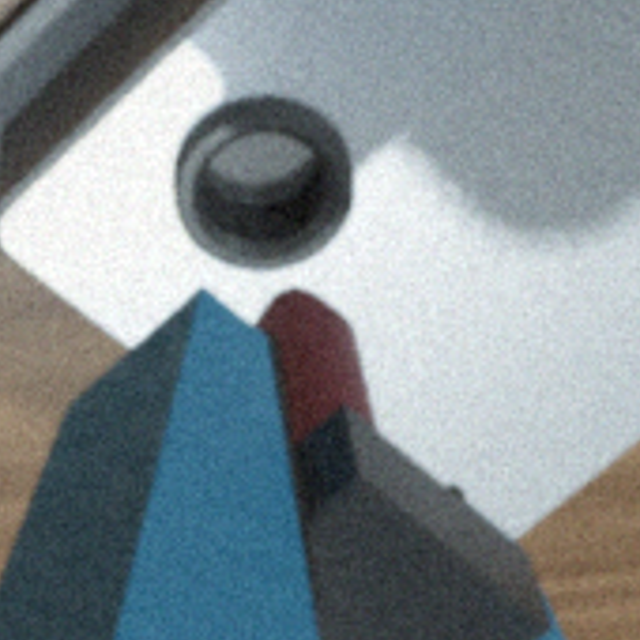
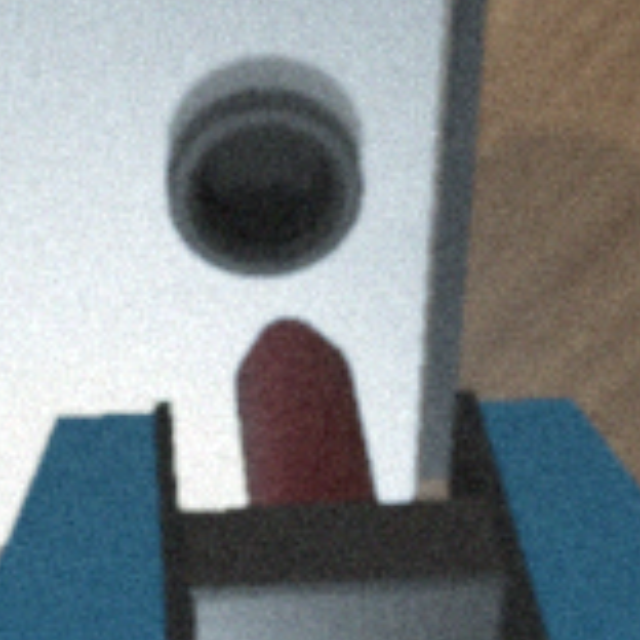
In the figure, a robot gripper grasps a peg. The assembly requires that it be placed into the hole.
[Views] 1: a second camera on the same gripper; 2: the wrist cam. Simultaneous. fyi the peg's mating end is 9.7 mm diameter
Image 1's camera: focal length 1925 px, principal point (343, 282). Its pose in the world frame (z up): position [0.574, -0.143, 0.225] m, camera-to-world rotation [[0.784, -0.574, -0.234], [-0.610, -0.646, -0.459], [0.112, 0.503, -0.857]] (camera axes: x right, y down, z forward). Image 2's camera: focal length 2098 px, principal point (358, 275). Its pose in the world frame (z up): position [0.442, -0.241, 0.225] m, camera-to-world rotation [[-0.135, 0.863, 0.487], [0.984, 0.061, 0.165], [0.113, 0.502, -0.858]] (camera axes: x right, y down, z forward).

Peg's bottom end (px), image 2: (287, 343)
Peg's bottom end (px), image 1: (294, 313)
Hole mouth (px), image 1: (265, 194)
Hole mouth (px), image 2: (265, 195)
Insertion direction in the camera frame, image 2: [-0.11, -0.50, 0.86]
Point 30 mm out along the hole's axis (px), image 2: (295, 377)
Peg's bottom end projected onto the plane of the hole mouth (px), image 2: (265, 205)
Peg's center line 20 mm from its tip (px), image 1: (318, 445)
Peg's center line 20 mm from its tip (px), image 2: (310, 490)
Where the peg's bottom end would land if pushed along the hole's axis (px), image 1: (272, 188)
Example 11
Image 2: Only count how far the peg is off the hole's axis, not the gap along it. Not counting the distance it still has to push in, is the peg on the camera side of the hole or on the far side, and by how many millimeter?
On the far side, 1.0 mm.
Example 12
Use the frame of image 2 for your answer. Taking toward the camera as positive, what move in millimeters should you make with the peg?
1.0 mm
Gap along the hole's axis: 23.4 mm
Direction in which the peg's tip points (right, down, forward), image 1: [-0.11, -0.50, 0.86]
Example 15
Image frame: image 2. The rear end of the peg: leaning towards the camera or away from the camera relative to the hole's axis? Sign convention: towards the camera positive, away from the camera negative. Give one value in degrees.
0
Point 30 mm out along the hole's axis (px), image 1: (293, 360)
